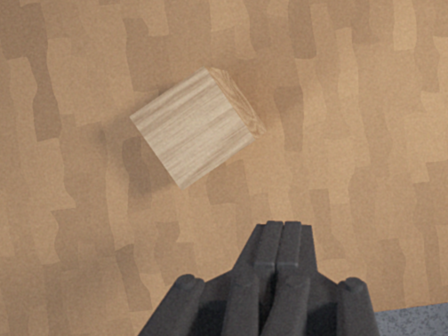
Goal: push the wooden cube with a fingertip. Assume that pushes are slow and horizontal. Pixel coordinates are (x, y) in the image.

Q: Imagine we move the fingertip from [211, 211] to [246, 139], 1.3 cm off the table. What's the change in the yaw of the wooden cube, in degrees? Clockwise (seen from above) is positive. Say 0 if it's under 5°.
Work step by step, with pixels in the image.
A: In the image, it goes mostly up.
The center of mass is at [206, 124]. Projected to the push's height, it's at [213, 122].
The push's line passes right of the center of mass.
Pushing up, right of the center of mass, turns it counterclockwise.
Answer: -22
